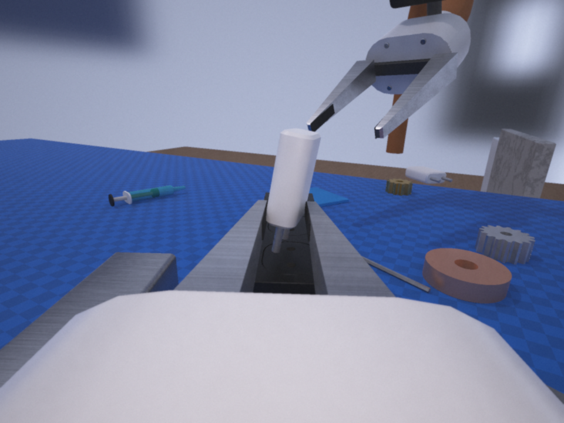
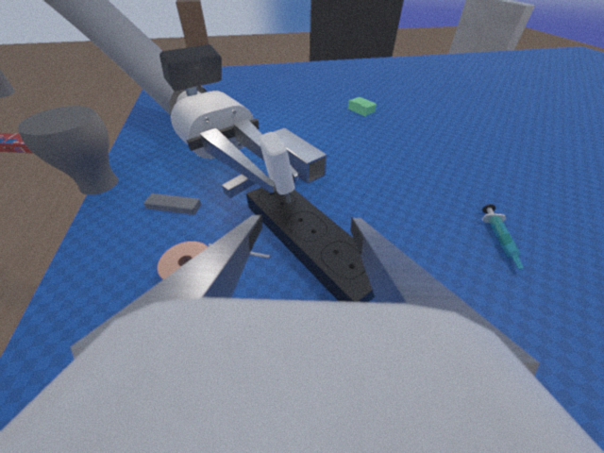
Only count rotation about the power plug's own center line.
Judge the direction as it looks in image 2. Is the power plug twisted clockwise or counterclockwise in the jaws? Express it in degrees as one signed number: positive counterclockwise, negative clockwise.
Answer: -14
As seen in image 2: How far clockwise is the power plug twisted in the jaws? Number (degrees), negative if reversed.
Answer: 14
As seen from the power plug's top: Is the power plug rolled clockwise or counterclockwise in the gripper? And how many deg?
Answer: 14 degrees clockwise
